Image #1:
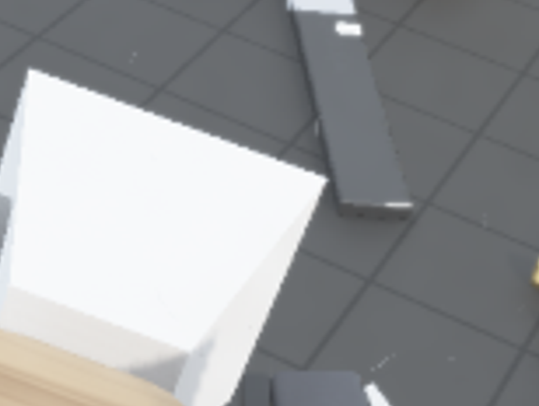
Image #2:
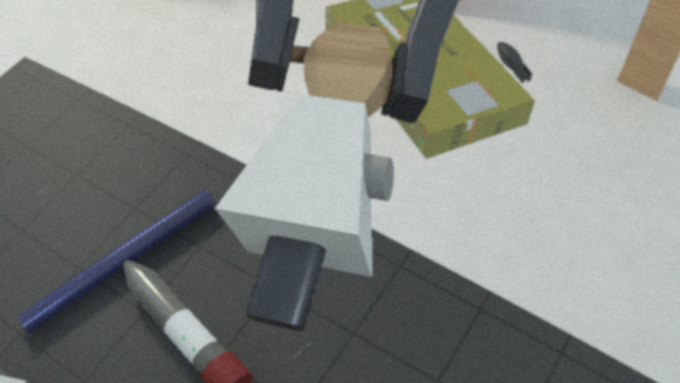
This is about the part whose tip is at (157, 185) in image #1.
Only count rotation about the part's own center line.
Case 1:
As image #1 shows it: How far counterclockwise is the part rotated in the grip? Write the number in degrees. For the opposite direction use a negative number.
-20
